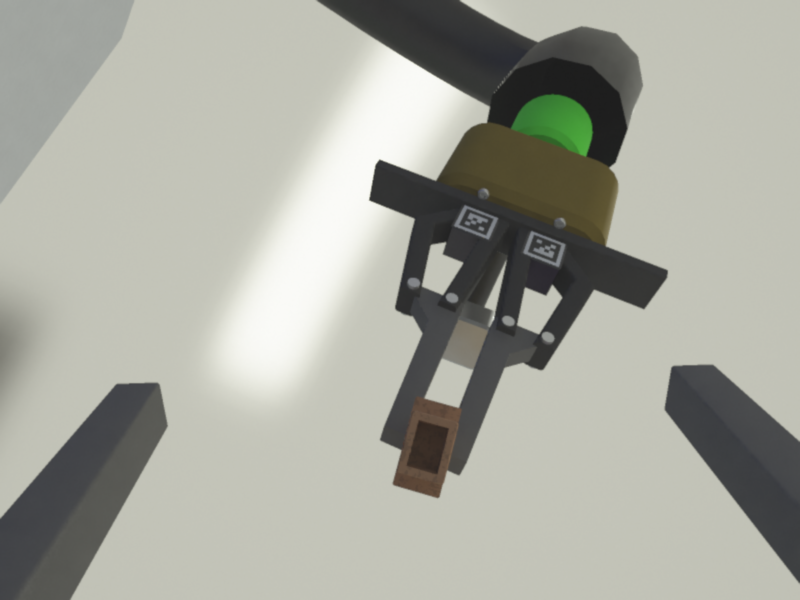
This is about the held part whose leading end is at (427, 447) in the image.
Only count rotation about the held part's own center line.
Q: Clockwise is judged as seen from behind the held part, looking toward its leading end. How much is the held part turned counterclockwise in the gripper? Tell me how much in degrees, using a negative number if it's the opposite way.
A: -7.9
